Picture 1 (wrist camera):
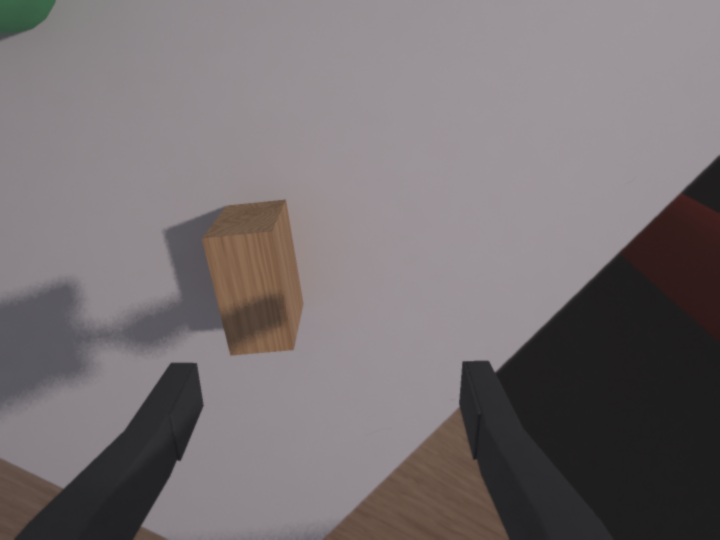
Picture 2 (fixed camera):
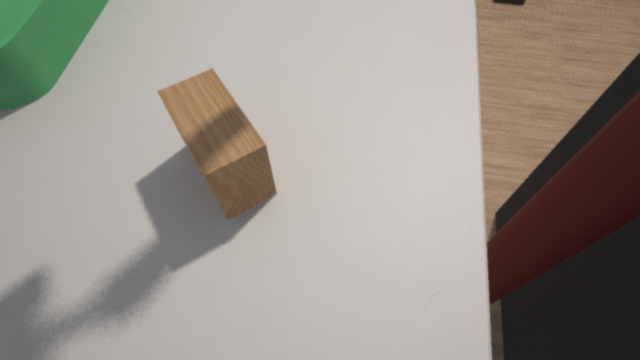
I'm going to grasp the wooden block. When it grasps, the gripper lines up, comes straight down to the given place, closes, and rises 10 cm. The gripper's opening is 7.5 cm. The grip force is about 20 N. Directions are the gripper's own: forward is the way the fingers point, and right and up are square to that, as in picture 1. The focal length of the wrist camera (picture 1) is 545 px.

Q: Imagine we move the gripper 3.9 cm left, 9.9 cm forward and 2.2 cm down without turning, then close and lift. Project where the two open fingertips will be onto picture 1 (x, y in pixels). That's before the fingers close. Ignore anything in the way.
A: (181, 297) and (340, 296)

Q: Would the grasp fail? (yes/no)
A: yes

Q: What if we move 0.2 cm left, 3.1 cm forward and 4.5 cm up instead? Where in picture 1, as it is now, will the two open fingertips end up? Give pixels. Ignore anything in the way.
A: (201, 202) and (446, 200)

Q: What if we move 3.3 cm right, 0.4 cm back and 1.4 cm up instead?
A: (312, 351) and (588, 349)

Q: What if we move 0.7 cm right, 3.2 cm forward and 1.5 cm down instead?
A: (249, 363) and (461, 362)
